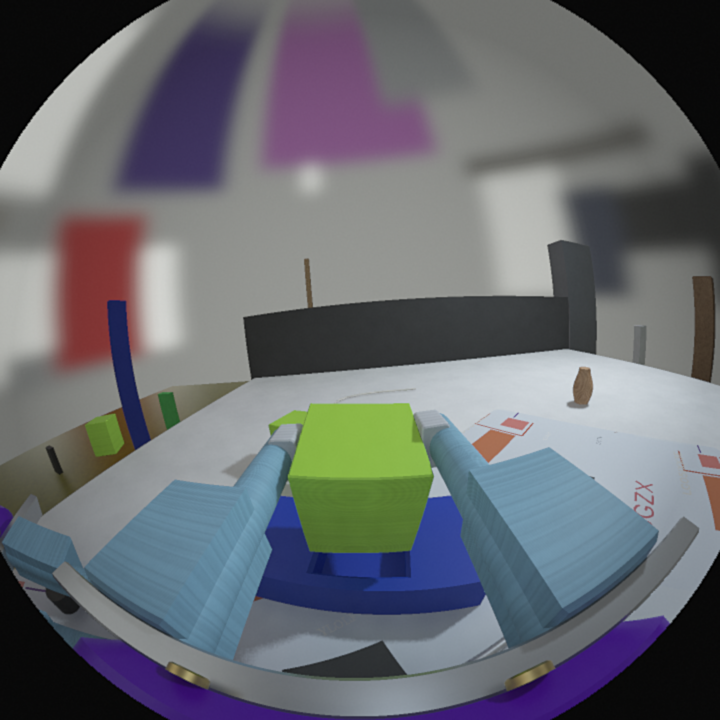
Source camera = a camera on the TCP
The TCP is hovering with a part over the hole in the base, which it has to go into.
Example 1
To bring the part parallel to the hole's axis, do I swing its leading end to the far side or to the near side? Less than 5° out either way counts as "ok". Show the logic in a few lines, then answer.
If it were straight, the part would be seen about 46° from end-on
It's seen about 34° from end-on
Its top leans 46 - 34 = 12° to the near side, so its leading end points to the far side
Final answer: near side
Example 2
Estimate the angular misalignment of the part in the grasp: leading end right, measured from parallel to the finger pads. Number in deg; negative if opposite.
-6
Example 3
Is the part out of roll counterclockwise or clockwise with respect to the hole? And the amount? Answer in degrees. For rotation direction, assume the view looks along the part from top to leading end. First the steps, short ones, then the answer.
Across its leading end, its midline runs from (316, 514) to (403, 513)
Matched to the hole, that would run from (317, 510) to (403, 517)
So it's rolled about 7° counterclockwise
Final answer: 7° counterclockwise
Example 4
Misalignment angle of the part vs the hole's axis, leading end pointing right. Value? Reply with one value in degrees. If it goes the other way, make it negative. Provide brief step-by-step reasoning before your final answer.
Leading end at (360, 515)
30 mm back along its center line: (360, 470)
If it were straight, that would be at (353, 460)
The difference has a component of 5.7 px right
At about 2.68 px/mm, that's 5.7 / 2.68 = 2.1 mm
Its top leans asin(2.1 / 30) = 4° that way, so its leading end points left
Final answer: -4
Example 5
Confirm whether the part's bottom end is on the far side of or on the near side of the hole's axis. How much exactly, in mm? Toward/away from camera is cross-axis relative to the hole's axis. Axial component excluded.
0.2 mm to the far side
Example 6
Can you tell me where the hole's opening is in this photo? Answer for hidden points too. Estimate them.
(362, 541)
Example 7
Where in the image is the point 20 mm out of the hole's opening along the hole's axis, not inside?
(358, 513)
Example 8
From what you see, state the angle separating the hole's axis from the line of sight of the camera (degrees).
40
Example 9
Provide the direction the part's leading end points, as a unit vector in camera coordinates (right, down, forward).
[0.00, 0.93, 0.36]
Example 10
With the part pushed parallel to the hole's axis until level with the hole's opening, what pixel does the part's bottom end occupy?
(363, 541)
